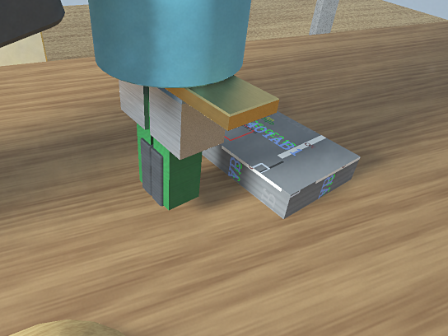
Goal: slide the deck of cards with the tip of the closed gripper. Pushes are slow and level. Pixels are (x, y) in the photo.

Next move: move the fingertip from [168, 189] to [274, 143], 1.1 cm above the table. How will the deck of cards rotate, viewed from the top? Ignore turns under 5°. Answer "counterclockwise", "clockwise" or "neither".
neither
